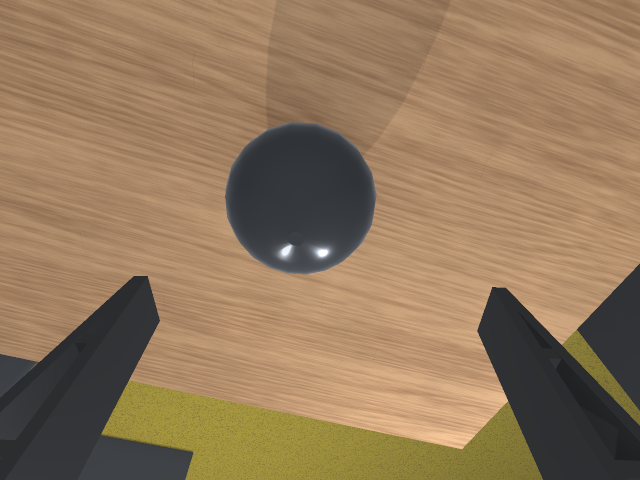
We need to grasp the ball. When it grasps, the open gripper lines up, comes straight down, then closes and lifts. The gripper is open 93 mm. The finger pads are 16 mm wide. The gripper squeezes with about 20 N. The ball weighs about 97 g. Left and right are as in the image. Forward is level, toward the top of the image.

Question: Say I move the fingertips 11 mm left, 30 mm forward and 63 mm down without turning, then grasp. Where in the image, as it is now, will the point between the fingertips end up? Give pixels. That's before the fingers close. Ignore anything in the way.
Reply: [292, 132]

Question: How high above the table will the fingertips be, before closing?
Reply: 46 mm

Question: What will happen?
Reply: A finger catches its edge, and pushes it aside.
